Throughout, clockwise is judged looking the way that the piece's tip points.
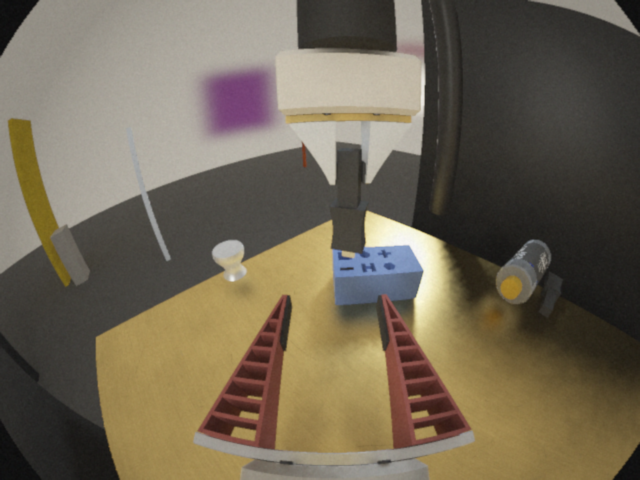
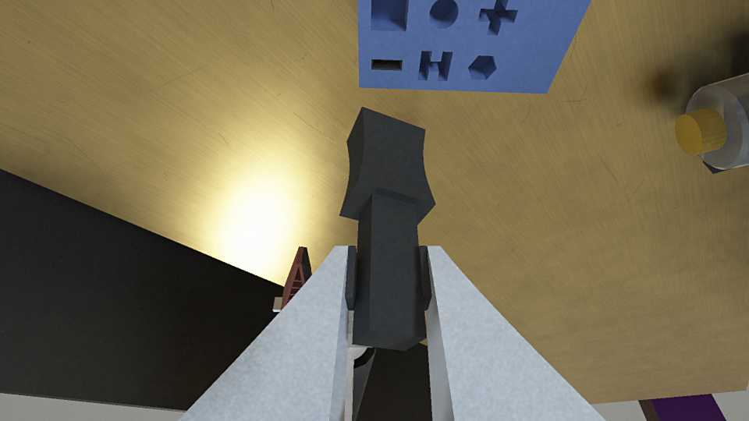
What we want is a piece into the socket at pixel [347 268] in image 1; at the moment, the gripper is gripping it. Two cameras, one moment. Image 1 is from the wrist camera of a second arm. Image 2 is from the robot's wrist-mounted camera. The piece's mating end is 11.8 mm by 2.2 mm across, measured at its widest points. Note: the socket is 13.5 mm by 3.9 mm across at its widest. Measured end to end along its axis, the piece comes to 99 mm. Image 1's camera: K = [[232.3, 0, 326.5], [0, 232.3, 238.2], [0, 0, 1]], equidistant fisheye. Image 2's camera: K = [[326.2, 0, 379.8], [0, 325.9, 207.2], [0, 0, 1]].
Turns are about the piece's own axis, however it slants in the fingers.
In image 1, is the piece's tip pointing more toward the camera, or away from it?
away
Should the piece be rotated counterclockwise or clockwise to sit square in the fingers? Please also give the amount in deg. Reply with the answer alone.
counterclockwise, 23°
